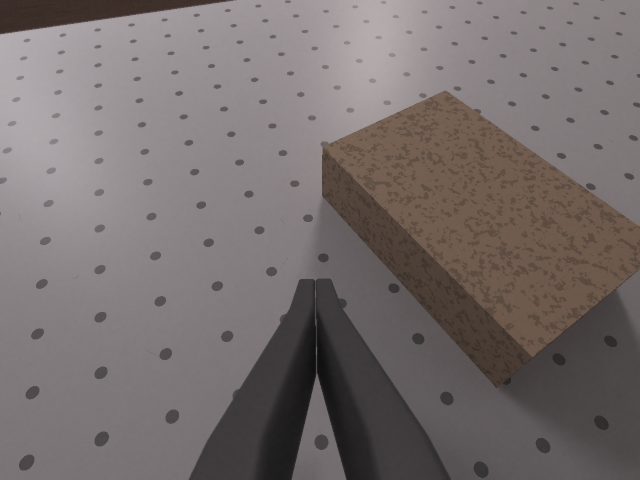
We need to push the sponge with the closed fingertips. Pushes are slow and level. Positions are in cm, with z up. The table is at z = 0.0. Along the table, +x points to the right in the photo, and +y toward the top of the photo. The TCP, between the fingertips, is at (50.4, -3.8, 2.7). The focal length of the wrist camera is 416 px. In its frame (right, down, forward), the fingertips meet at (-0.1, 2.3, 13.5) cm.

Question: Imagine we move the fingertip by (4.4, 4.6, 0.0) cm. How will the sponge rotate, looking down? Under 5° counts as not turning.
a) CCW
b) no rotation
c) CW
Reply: c
